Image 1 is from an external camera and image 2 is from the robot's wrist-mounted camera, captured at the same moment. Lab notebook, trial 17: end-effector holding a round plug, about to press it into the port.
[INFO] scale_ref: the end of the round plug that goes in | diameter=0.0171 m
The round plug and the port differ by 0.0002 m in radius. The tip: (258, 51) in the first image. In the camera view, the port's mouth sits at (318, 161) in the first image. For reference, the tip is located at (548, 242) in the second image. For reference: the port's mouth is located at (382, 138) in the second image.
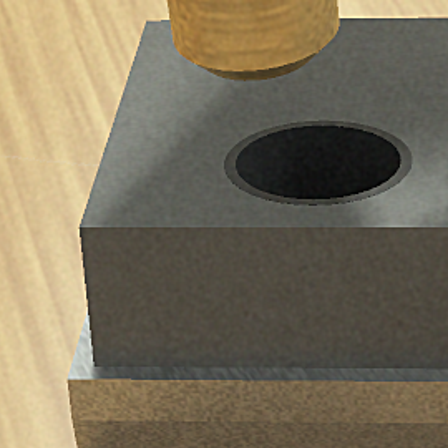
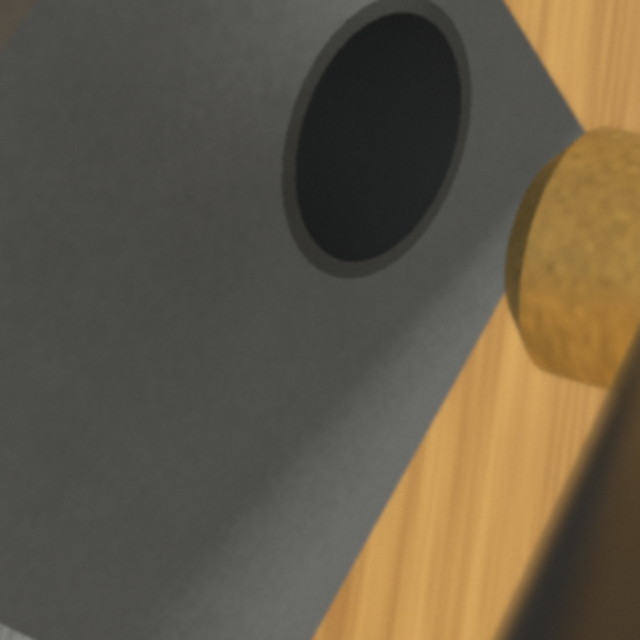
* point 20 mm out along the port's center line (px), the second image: (629, 219)
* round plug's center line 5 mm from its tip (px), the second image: (614, 259)
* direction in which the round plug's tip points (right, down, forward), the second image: [-0.90, -0.23, 0.36]
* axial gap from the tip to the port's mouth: 11.9 mm
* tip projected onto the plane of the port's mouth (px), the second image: (409, 194)
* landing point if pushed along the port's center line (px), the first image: (263, 157)

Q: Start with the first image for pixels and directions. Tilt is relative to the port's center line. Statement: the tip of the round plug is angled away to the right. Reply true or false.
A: true

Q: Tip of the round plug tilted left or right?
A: Right

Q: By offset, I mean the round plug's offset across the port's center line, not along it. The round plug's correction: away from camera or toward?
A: Toward the camera.

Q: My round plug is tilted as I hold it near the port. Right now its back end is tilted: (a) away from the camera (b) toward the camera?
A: b

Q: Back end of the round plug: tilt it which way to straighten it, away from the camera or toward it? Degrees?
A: Away from the camera, 5°
